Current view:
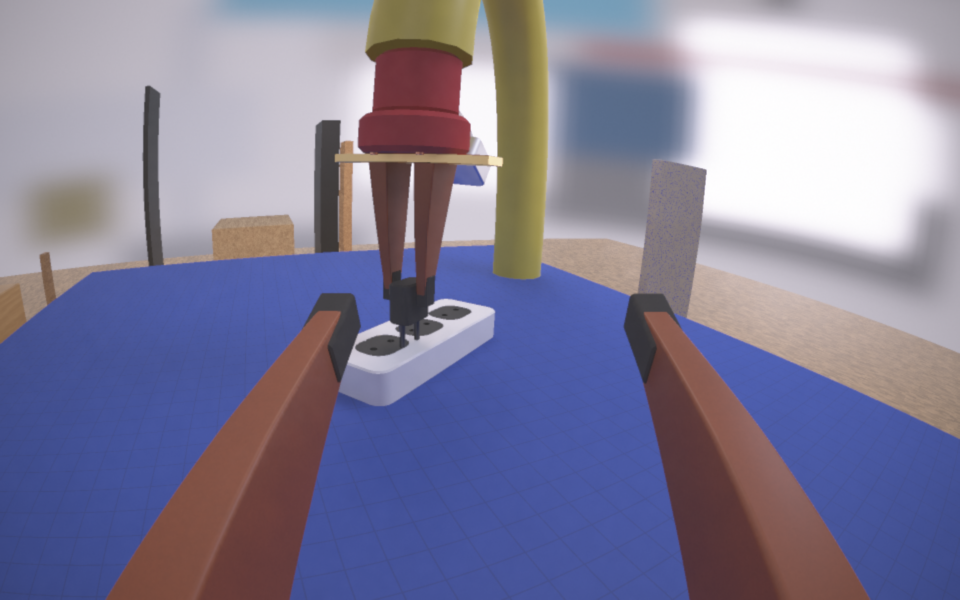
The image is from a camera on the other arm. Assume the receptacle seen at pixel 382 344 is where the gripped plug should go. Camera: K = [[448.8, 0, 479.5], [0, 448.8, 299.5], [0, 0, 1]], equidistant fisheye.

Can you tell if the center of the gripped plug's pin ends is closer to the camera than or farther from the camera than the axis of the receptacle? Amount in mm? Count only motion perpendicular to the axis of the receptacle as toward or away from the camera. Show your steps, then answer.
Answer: Leading end at [409, 343], receptacle at [382, 344]
Gap along the axis ≈ 0.6 mm
Pushed straight in, it lands at [409, 344]
Its miss has a component of 0.5 px farther from the camera
Scale that way ≈ 0.54 px/mm
Offset = 0.5 / 0.54 = 0.9 mm
So: farther, 0.9 mm

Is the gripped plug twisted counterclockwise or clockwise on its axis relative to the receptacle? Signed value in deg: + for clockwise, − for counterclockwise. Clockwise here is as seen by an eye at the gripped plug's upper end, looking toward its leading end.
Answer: -5

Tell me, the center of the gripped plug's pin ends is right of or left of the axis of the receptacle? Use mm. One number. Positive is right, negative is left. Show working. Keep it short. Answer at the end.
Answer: Leading end at [409, 343], receptacle at [382, 344]
Gap along the axis ≈ 0.6 mm
Pushed straight in, it lands at [409, 344]
Its miss has a component of 27.6 px right
Scale that way ≈ 1.41 px/mm
Offset = 27.6 / 1.41 = 19.6 mm
So: 19.6

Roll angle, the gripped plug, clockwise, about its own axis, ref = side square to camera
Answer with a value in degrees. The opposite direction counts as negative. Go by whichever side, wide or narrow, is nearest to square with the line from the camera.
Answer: 32

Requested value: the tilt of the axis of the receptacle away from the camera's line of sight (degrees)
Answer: 68 degrees

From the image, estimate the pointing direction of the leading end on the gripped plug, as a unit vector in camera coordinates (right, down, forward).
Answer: [-0.03, 0.97, 0.24]

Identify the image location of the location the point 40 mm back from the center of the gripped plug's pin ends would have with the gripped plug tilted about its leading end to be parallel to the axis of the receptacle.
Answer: [410, 288]

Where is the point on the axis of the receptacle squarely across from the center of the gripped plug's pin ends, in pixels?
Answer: [382, 344]

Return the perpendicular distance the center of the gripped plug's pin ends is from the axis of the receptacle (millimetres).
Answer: 19.6 mm
